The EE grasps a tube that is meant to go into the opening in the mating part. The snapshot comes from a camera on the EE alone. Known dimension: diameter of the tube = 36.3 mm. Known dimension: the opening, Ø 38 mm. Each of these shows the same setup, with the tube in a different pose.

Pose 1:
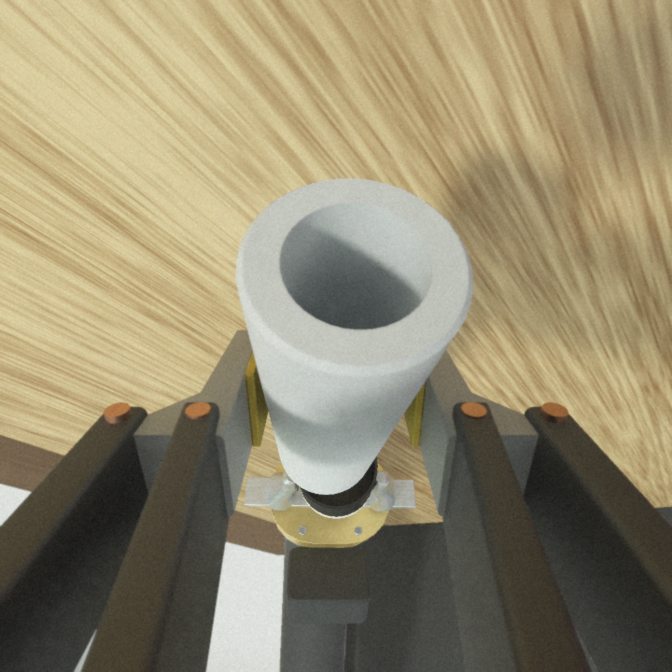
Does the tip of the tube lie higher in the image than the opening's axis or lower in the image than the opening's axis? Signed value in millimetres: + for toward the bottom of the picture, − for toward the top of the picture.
+4.2
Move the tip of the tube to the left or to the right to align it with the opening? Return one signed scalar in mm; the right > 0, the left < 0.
+4.0
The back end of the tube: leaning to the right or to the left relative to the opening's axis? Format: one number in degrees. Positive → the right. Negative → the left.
+3

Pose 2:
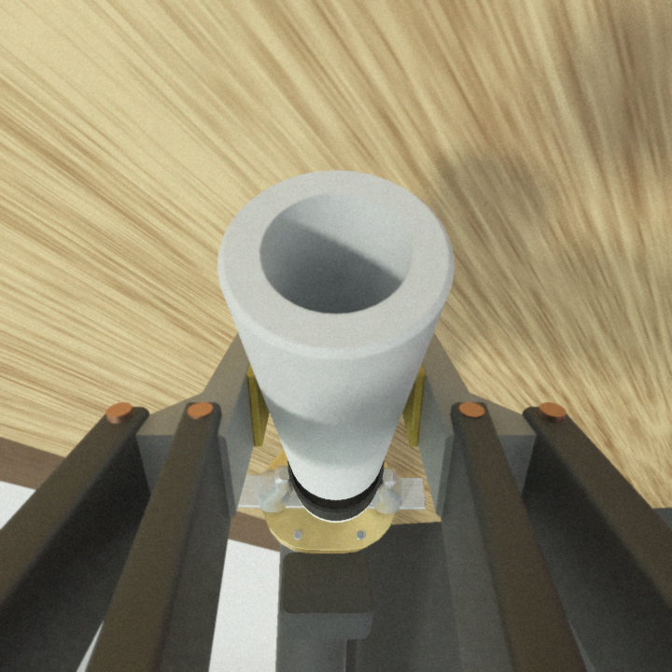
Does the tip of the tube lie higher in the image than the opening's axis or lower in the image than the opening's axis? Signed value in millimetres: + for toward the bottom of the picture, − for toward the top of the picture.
0.0
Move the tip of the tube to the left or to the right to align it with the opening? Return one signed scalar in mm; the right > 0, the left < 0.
0.0
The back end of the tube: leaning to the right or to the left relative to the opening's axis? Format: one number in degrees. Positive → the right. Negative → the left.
0

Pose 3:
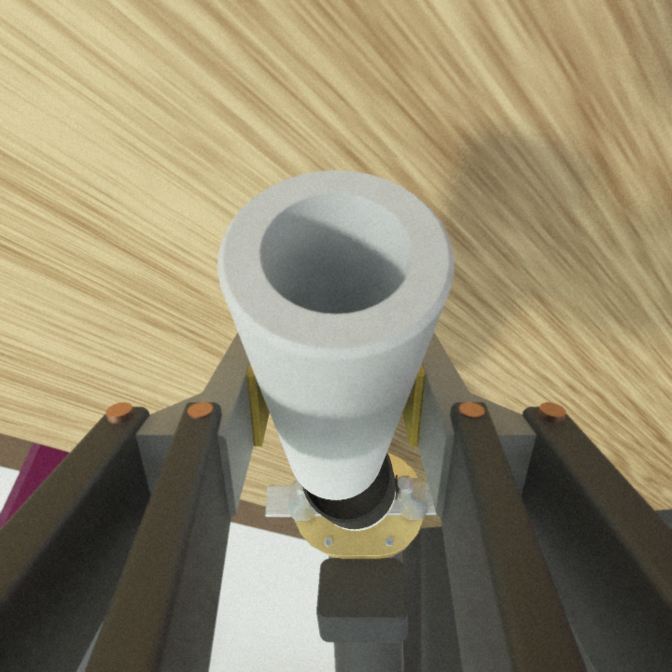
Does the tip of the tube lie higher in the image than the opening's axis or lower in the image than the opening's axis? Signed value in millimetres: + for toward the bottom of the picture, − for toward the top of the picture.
-2.5
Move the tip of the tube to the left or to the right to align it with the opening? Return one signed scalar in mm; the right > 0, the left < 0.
-0.2
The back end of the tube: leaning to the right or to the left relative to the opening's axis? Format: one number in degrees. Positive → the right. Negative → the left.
+9

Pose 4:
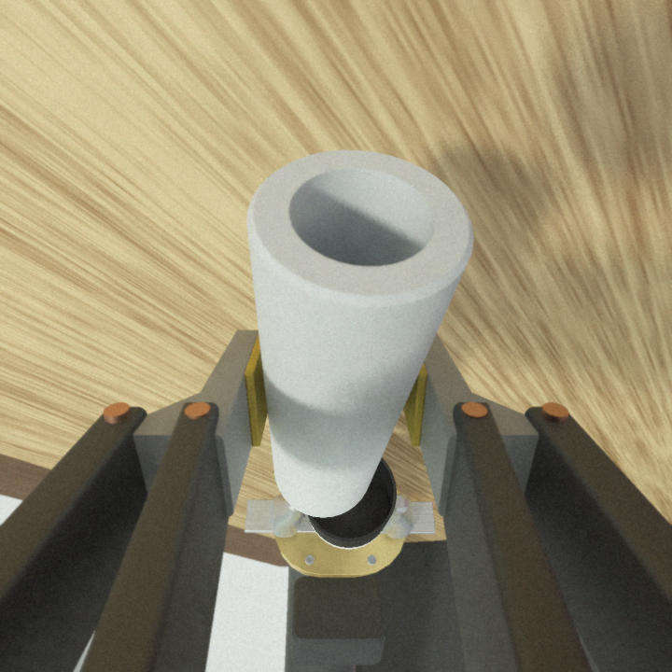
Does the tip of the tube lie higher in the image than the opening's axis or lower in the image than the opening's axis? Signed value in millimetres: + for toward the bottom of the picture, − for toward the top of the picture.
-2.5
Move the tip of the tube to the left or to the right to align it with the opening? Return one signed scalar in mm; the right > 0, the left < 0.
+10.4
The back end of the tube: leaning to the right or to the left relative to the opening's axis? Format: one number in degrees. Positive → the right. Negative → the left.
+5

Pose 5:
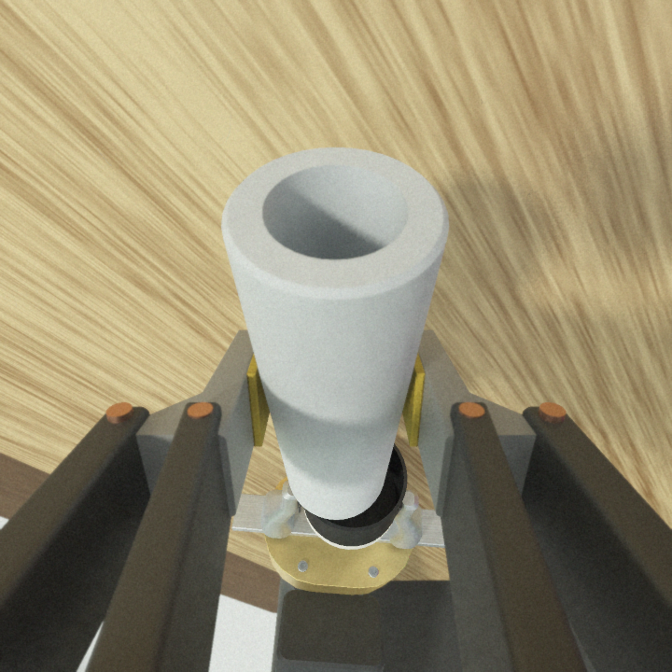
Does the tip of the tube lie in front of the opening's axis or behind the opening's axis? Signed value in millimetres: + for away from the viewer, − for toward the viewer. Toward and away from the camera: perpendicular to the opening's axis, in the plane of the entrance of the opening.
+1.0
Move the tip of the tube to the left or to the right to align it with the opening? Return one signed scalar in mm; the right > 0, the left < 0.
+6.3
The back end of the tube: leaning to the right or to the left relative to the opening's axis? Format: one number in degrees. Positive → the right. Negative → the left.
-1

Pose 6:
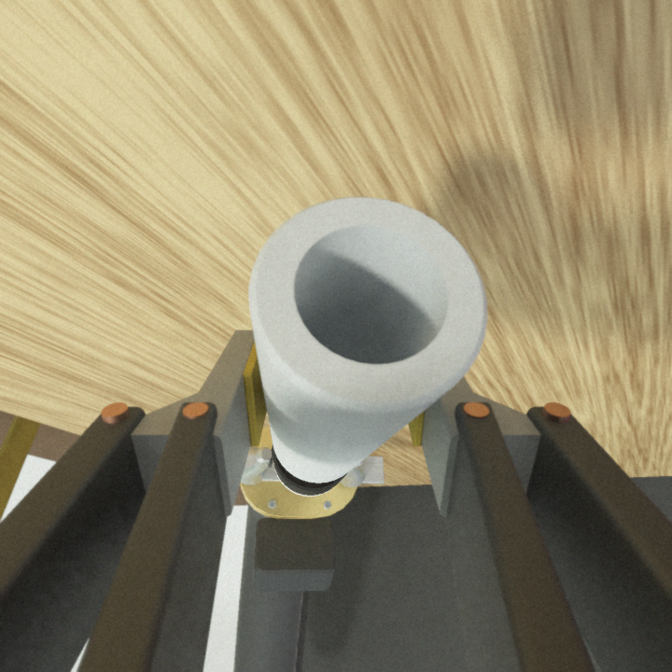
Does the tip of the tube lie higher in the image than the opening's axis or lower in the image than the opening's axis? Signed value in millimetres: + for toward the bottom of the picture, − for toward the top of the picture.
+3.0
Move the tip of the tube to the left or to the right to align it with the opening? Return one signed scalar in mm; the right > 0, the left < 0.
+0.9
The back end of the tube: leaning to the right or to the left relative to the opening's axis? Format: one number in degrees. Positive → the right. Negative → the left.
0

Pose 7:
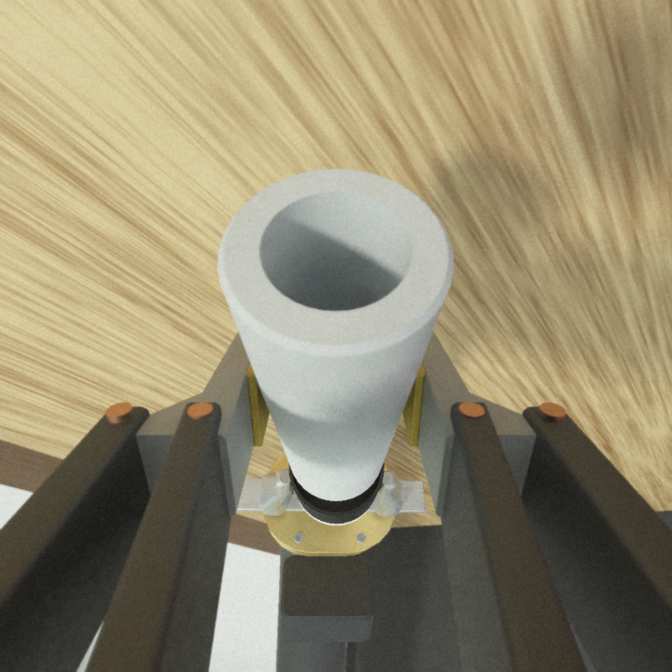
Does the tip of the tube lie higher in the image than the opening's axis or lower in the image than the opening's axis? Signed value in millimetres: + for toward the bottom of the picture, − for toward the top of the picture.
-0.3
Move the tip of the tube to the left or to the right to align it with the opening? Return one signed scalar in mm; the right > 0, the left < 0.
+0.2
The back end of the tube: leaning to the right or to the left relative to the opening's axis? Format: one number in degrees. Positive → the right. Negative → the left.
0

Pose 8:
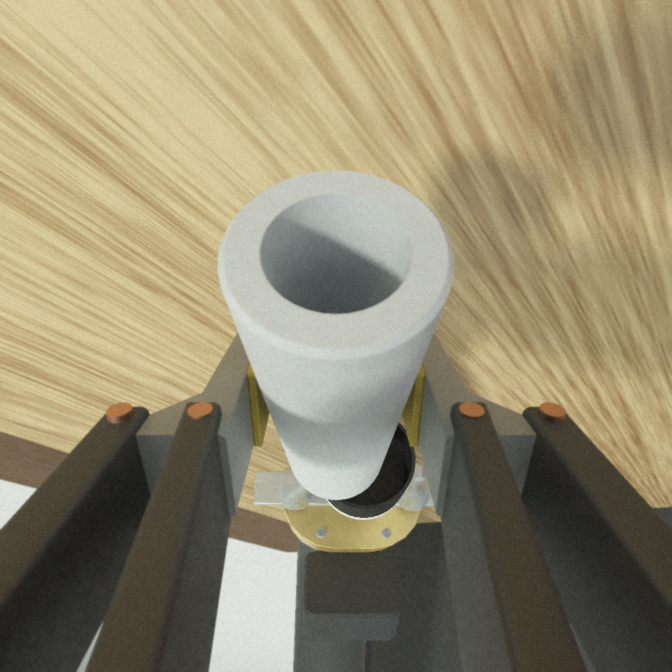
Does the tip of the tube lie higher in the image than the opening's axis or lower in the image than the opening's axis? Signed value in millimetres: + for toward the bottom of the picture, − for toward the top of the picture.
+0.3
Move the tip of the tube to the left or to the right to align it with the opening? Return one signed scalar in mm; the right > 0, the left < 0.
+11.7
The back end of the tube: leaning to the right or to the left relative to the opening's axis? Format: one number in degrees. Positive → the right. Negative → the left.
+1
